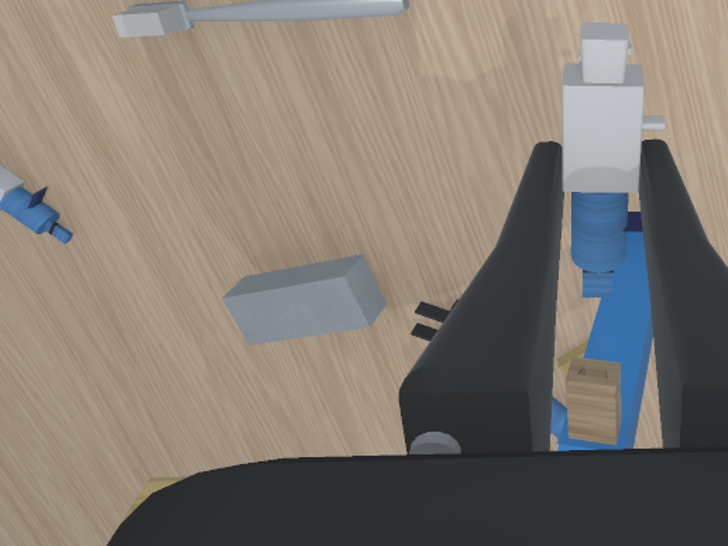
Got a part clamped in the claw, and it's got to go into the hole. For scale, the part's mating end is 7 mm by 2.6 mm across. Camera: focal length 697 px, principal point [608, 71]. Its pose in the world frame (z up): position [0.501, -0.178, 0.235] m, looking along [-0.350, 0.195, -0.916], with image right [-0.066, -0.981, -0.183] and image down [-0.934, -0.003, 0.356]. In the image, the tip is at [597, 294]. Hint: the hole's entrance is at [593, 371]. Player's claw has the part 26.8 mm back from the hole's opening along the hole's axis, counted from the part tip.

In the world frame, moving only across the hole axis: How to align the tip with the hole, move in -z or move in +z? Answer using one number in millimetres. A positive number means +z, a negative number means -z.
-3
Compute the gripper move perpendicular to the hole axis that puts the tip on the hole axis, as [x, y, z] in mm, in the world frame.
[0.1, 2.1, -3.2]
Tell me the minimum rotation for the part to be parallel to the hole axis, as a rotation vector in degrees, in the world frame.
[0, 5, 3]
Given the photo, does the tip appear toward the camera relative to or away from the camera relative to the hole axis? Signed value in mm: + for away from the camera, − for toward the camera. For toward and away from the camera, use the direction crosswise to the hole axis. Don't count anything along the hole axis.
-4
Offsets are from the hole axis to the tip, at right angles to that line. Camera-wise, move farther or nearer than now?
Farther
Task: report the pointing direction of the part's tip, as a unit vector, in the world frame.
[-0.99, 0.11, -0.08]
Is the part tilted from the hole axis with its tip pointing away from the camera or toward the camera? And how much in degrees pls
5° away
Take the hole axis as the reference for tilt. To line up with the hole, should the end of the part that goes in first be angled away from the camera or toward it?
toward
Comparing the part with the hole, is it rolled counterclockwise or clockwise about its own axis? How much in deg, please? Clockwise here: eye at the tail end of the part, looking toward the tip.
12° counterclockwise
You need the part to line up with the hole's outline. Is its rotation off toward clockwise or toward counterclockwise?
It's off toward counterclockwise.
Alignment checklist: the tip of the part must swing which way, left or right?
right
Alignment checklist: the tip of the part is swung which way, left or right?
left
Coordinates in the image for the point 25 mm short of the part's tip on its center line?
[599, 207]
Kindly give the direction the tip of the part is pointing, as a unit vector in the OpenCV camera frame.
[-0.03, 0.90, 0.44]
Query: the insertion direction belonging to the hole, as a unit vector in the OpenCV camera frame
[0.01, 0.93, 0.36]
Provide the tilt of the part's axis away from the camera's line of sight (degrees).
46
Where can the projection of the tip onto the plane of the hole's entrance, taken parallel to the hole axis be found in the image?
[599, 382]
